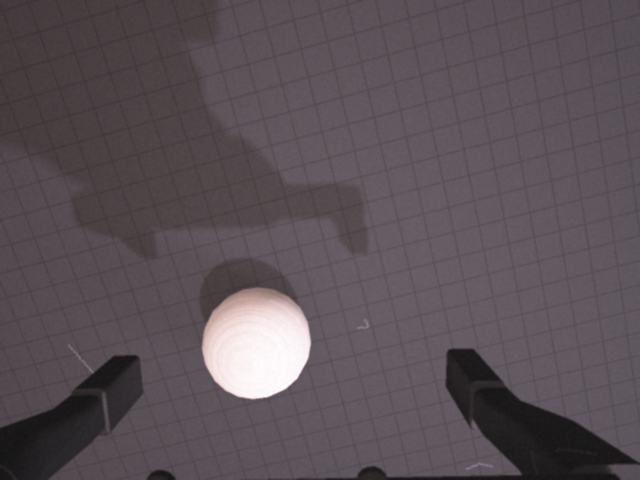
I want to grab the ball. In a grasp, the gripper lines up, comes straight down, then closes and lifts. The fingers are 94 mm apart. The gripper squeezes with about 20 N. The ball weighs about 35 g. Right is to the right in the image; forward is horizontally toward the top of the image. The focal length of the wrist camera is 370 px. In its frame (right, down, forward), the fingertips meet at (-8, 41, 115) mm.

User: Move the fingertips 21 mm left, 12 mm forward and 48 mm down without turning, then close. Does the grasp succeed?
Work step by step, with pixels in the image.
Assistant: Open fingertips: (144, 291) and (361, 286)
Their height above the table: 30 mm
Way in: clear.
The fingers overlap it by 6 mm from their tips.
They only catch its edge, so the first finger pushes it aside.
Answer: No
